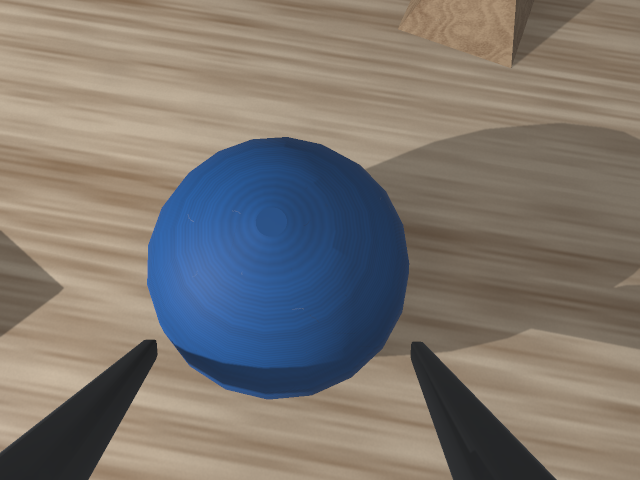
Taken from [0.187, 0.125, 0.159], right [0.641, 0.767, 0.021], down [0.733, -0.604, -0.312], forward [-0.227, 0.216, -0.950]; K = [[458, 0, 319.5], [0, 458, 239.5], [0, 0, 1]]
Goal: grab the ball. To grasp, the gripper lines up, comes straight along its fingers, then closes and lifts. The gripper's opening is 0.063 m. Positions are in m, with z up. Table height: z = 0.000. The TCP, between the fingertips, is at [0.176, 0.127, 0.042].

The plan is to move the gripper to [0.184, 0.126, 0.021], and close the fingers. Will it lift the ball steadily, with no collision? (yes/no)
no

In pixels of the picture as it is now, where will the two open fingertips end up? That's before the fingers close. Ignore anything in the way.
[195, 379] and [414, 380]

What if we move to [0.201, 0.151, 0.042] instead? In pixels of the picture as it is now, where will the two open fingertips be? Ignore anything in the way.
[295, 364] and [548, 366]
